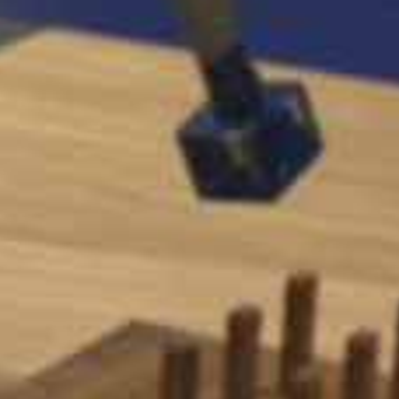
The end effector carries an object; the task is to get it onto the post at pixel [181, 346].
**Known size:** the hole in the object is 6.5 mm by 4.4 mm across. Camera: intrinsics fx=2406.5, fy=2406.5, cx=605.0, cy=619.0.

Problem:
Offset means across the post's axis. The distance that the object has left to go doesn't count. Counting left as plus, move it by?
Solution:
11.2 mm
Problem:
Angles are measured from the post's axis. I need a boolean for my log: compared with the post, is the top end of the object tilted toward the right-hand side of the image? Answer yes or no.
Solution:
no
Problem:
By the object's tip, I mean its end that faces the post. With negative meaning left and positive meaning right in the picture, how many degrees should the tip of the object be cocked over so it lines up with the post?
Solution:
-20°
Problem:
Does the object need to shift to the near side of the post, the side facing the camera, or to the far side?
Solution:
near
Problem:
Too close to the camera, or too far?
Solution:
Too far.
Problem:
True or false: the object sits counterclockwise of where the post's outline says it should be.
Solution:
False.
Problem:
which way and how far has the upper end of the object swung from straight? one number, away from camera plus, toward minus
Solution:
-14°
